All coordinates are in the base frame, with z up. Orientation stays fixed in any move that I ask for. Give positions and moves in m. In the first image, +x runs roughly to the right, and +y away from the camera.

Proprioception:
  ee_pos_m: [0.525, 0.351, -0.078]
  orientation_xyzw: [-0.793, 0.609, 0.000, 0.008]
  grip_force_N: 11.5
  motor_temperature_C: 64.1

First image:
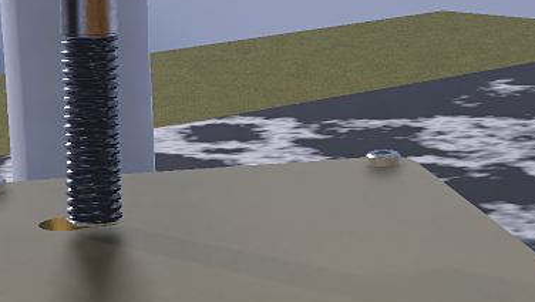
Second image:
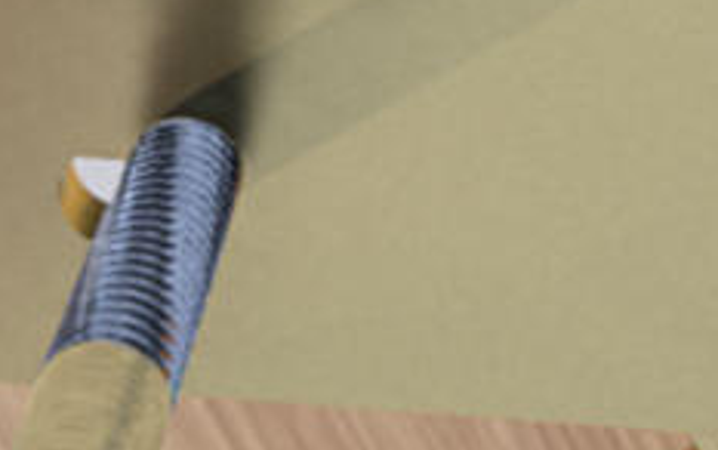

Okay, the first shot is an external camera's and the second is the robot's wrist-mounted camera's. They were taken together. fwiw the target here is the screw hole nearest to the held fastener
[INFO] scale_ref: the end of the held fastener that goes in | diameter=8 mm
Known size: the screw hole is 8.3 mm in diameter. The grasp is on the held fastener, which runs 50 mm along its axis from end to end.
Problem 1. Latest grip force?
11.5 N
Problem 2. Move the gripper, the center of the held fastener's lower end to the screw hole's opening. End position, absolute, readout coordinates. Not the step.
[0.521, 0.355, -0.079]
